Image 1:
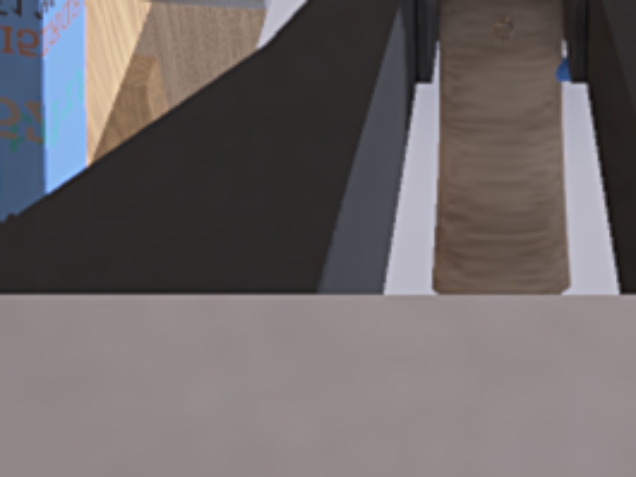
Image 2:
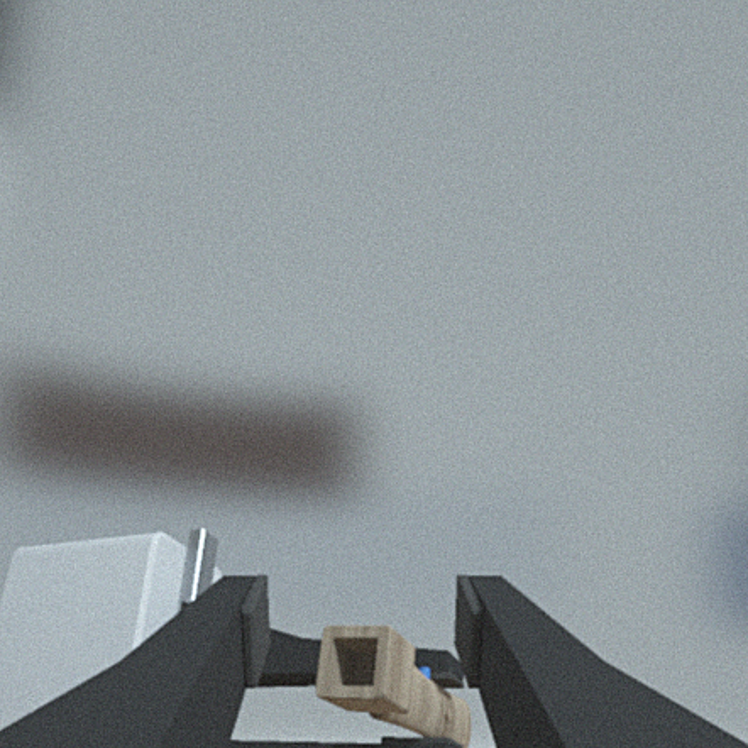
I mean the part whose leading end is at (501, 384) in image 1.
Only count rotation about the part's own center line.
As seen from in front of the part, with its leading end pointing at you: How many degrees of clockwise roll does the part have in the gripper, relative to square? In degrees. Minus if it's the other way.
2

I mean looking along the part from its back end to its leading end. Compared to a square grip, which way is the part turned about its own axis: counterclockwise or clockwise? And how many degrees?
2° counterclockwise

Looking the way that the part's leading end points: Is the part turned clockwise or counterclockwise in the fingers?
counterclockwise
